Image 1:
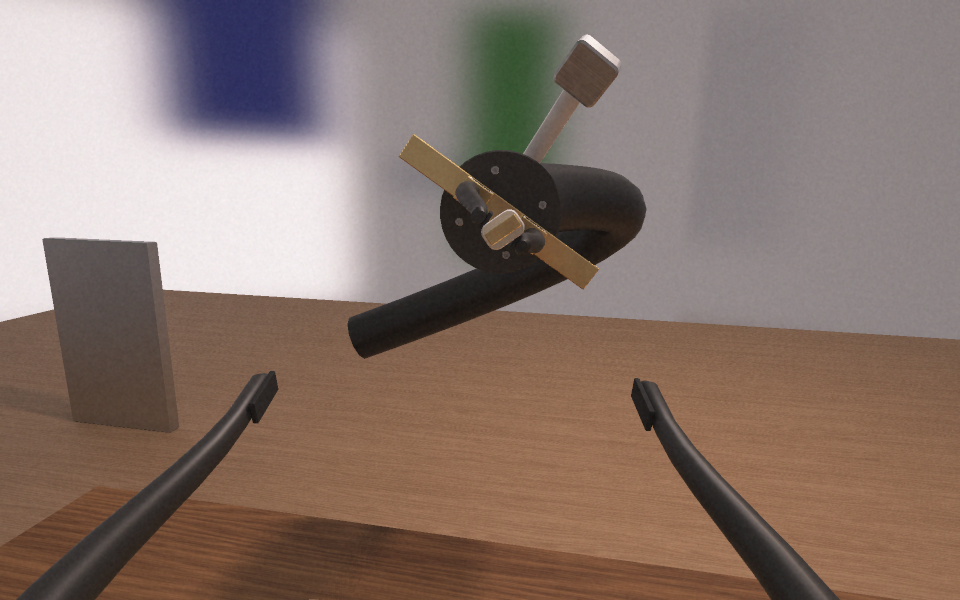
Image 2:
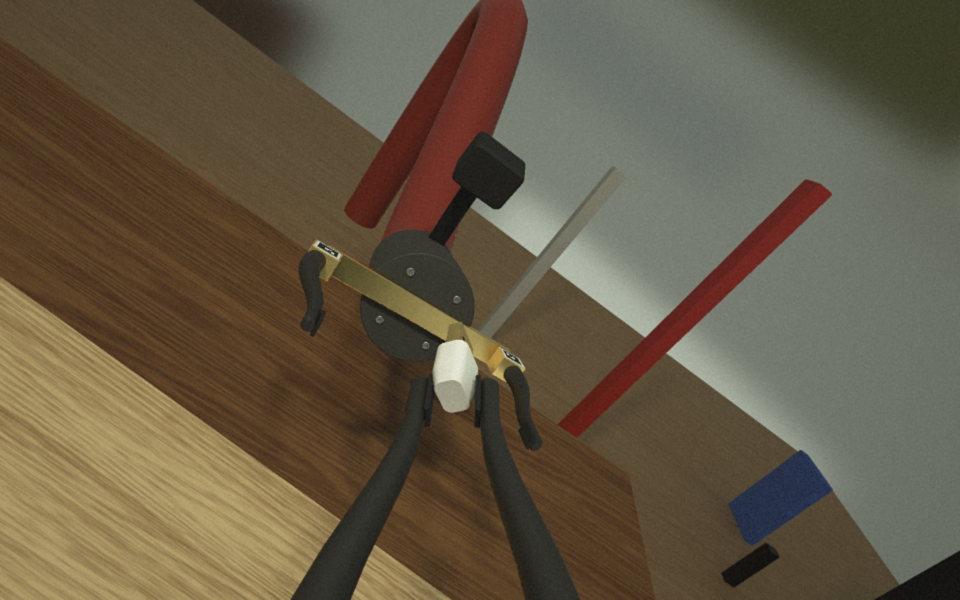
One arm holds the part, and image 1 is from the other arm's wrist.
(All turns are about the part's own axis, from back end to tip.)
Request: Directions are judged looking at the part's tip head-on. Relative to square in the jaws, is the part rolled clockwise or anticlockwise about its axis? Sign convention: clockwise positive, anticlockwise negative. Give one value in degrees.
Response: 20
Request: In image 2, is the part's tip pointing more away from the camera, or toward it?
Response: Away
